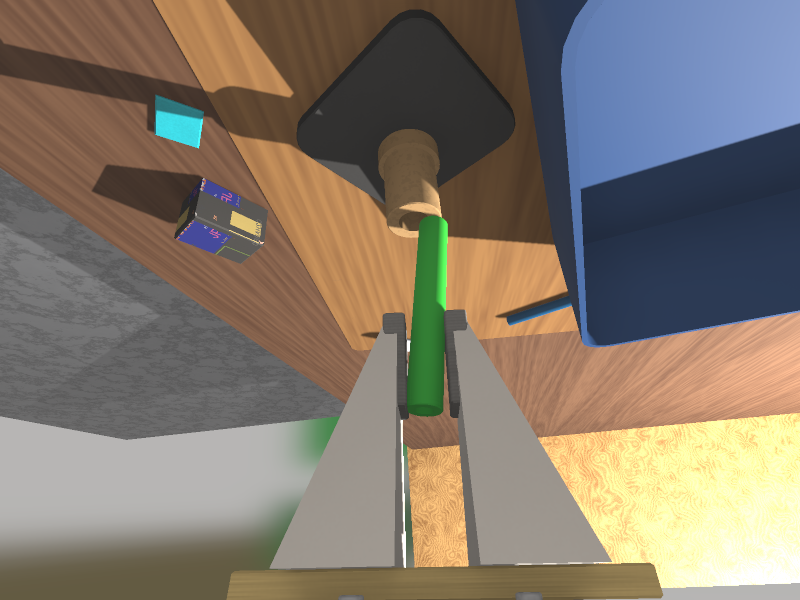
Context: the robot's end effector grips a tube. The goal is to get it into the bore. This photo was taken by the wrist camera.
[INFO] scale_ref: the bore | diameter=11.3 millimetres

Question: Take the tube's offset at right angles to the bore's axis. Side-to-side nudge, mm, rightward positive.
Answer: -6.8 mm
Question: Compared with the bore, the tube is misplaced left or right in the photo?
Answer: Right
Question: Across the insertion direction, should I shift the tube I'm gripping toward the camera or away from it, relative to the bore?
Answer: I should shift it toward the camera.
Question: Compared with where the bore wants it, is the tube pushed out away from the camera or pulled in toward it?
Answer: Pushed out
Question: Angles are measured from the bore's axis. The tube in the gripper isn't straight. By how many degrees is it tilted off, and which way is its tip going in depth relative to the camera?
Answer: 7.3°, tip away from the camera
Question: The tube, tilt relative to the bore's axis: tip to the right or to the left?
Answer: right
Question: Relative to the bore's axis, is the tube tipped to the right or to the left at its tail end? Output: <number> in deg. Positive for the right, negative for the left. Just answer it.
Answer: -7.2
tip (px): (433, 226)
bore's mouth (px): (414, 221)
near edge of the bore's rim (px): (412, 211)
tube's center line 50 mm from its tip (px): (427, 346)
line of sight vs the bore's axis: 51.6°
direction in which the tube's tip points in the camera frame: [0.08, -0.83, 0.56]
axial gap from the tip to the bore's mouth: 1.1 mm
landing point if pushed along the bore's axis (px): (433, 223)
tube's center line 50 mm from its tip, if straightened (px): (448, 353)
